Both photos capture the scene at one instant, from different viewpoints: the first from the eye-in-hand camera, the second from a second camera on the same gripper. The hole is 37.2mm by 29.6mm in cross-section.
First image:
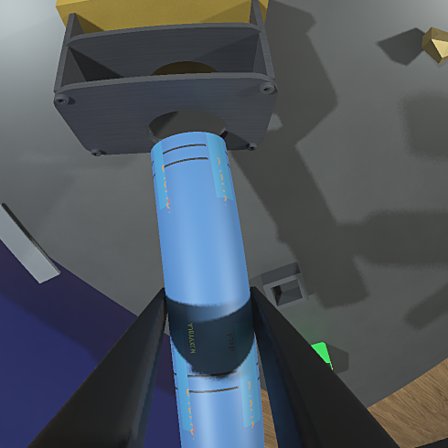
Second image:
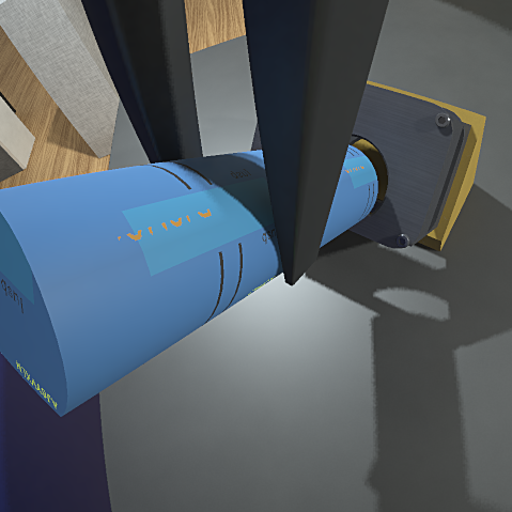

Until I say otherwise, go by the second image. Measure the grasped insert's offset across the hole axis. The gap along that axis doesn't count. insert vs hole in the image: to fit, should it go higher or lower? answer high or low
high
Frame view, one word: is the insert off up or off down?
down
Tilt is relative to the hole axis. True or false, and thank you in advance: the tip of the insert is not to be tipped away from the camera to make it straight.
True
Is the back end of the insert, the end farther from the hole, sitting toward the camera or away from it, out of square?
Toward the camera
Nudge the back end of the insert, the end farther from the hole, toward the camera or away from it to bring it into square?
Away from it
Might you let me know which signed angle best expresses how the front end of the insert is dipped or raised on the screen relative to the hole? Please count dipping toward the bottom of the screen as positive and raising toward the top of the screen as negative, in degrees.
-3°
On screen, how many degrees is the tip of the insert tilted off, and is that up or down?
3°, up
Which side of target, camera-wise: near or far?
Far.
